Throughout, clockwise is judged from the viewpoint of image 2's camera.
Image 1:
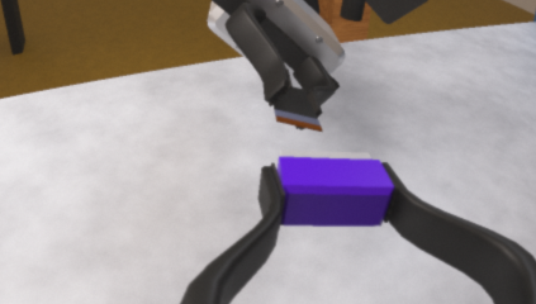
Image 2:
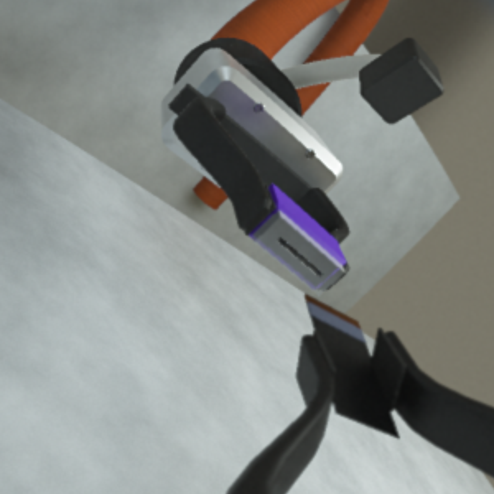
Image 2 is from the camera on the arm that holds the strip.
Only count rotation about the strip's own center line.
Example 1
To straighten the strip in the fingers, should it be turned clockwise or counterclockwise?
counterclockwise
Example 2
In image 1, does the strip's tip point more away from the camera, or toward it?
toward
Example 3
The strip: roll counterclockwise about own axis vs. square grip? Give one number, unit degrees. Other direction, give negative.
-28.2
